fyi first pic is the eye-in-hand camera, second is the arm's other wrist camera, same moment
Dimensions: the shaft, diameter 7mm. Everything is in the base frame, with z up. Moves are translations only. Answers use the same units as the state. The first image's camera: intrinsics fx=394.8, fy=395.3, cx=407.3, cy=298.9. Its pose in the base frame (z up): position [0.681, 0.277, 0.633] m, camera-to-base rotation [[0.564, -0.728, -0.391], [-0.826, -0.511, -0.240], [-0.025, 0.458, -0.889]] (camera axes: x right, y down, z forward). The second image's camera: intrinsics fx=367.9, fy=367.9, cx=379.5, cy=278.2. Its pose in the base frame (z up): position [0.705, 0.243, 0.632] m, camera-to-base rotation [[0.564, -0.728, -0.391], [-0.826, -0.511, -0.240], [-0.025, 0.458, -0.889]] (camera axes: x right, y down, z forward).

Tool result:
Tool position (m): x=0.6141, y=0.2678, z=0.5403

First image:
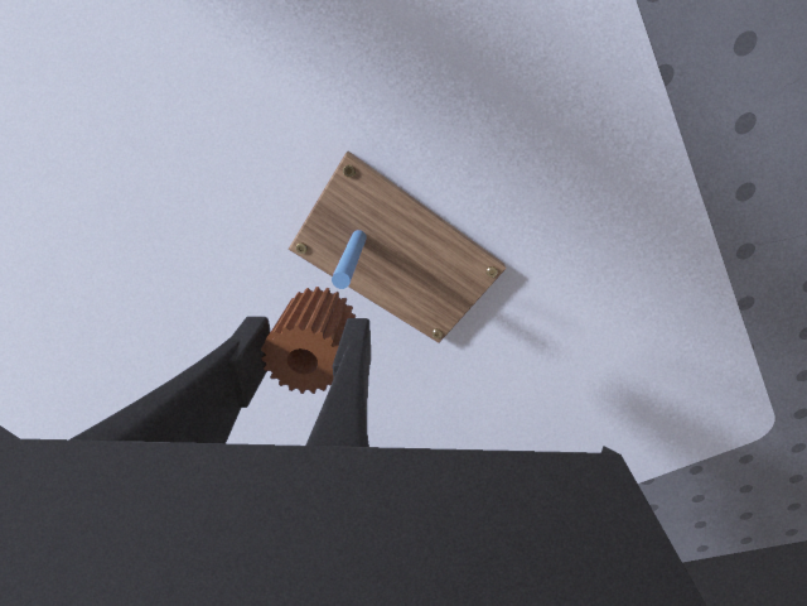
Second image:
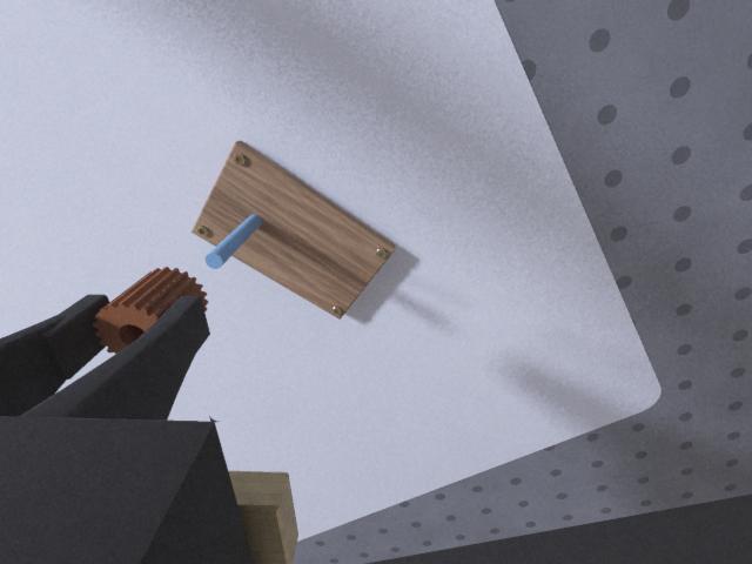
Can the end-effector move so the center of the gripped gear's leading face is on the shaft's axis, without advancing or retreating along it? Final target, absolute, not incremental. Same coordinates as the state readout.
x=0.6152, y=0.2669, z=0.5403

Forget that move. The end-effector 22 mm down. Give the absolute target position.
x=0.6141, y=0.2678, z=0.5183
